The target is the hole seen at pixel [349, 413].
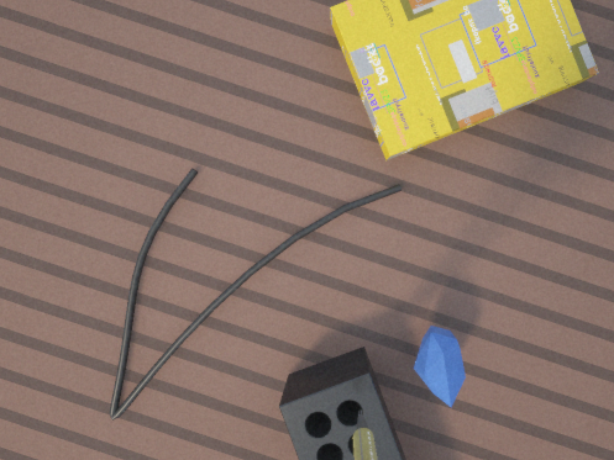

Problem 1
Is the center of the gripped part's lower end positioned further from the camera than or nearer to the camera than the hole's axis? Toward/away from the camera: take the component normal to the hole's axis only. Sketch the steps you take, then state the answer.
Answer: Leading end at (360, 410), hole at (349, 413)
Gap along the axis ≈ 8.5 mm
Pushed straight in, it lands at (359, 402)
Its miss has a component of 10.6 px nearer to the camera
Scale that way ≈ 1.75 px/mm
Offset = 10.6 / 1.75 = 6.1 mm
Final answer: nearer
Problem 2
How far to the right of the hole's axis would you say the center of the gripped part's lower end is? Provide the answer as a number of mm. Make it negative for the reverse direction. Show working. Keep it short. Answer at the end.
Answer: Leading end at (360, 410), hole at (349, 413)
Gap along the axis ≈ 8.5 mm
Pushed straight in, it lands at (359, 402)
Its miss has a component of 10.4 px to the right
Scale that way ≈ 1.75 px/mm
Offset = 10.4 / 1.75 = 5.9 mm
Final answer: +5.9
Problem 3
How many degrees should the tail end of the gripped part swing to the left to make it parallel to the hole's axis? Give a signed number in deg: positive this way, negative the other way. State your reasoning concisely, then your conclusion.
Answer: Leading end at (360, 410)
30 mm back along its center line: (364, 447)
If it were straight, that would be at (364, 447)
The difference has a component of 0.0 px to the left
At about 2.17 px/mm, that's 0.0 / 2.17 = 0.0 mm
Its tail end leans asin(0.0 / 30) = 0° that way
Final answer: 0
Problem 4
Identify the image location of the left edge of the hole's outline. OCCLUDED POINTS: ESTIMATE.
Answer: (336, 414)
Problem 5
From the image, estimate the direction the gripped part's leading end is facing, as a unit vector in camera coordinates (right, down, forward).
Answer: [0.00, 0.00, 1.00]
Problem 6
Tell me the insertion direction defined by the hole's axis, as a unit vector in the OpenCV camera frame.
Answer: [0.00, 0.00, 1.00]
